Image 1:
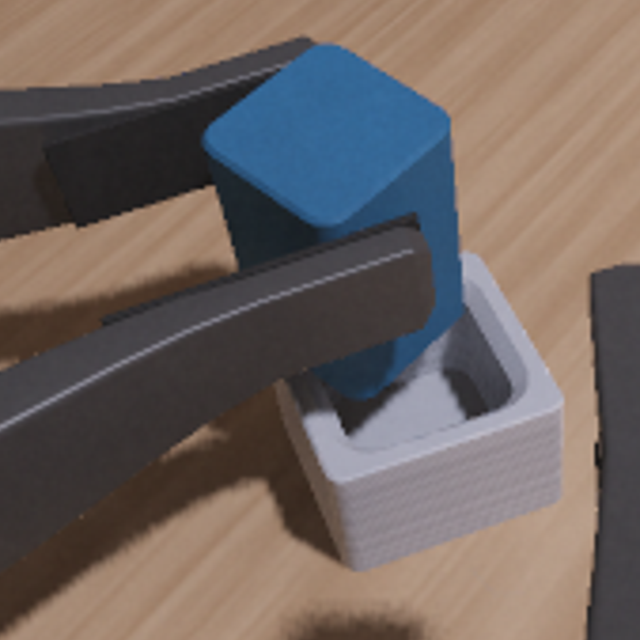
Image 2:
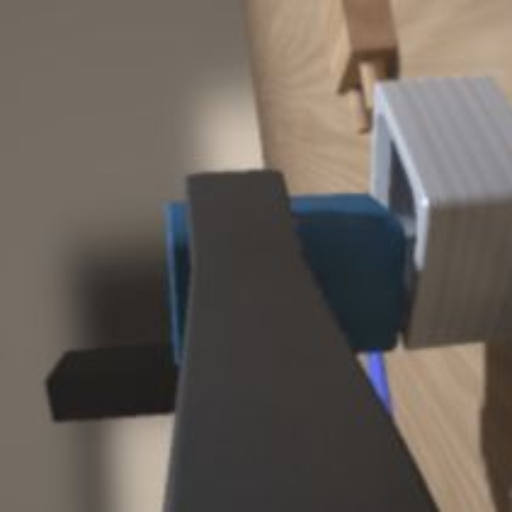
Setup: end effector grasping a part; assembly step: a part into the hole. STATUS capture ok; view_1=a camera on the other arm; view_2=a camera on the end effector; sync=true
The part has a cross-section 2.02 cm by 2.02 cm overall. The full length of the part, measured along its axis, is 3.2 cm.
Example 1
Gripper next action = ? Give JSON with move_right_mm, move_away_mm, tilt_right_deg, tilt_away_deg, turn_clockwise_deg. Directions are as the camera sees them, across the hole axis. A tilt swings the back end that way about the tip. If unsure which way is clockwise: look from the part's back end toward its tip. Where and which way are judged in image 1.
{"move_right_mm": 5.0, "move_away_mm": -6.5, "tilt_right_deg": 1, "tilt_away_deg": 7, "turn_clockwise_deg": 26}
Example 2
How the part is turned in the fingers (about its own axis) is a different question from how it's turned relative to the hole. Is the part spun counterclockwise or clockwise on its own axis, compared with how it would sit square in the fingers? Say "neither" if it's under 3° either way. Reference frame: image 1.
counterclockwise
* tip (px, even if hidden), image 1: (359, 314)
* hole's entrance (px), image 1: (407, 357)
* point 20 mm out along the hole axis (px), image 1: (392, 233)
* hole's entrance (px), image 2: (392, 216)
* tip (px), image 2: (383, 269)
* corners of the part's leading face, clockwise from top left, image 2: (367, 192), (406, 226), (397, 354), (363, 303)
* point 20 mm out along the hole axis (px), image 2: (257, 230)
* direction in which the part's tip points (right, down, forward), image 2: [1.00, -0.06, -0.05]
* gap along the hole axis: 2 mm
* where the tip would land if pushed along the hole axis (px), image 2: (394, 268)
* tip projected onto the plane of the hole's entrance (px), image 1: (361, 324)
